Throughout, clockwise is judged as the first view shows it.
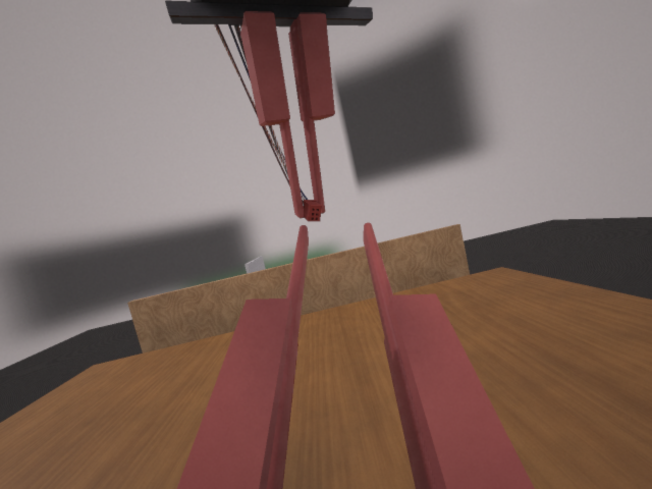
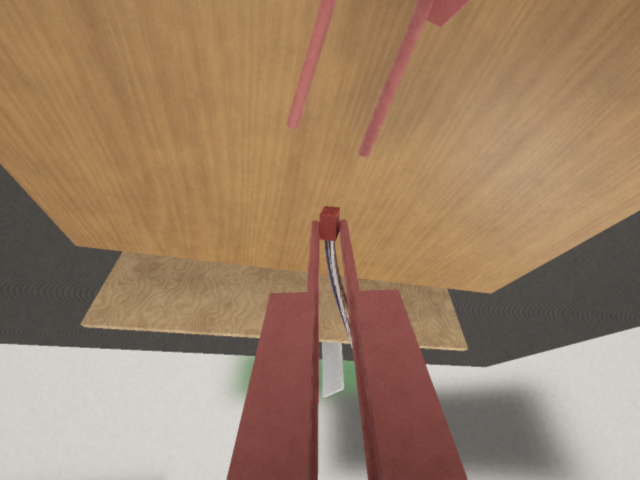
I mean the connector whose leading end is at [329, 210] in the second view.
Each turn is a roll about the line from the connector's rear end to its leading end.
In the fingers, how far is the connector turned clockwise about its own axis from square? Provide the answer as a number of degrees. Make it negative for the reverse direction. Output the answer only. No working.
+13.8
